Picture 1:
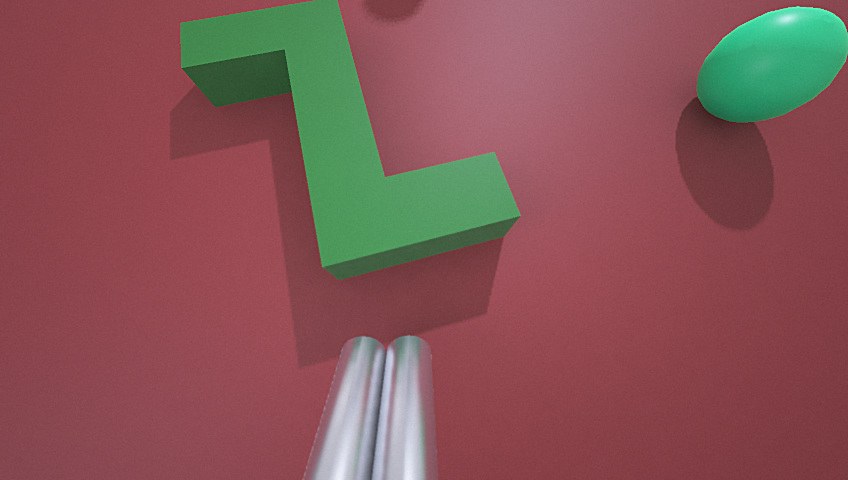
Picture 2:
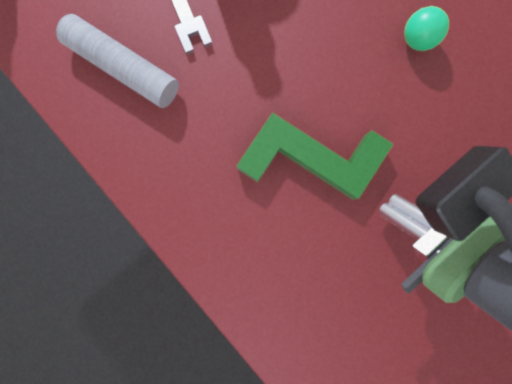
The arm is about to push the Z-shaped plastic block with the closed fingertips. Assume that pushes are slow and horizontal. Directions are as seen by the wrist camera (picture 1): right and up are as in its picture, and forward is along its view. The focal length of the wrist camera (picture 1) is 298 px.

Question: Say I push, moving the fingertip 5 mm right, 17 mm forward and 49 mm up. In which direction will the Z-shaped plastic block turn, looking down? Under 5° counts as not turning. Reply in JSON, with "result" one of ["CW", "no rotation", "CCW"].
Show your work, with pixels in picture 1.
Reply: The push goes from [387, 353] to [405, 204].
In picture 1, it goes mostly up.
The center of mass is at [337, 126]. Projected to the push's height, it's at [335, 120].
The push's line passes right of the center of mass.
Pushing up, right of the center of mass, turns it counterclockwise.
Answer: {"result": "CCW"}

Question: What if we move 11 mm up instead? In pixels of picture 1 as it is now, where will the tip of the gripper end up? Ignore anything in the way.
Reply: [387, 317]

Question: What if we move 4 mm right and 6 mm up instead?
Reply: [399, 336]
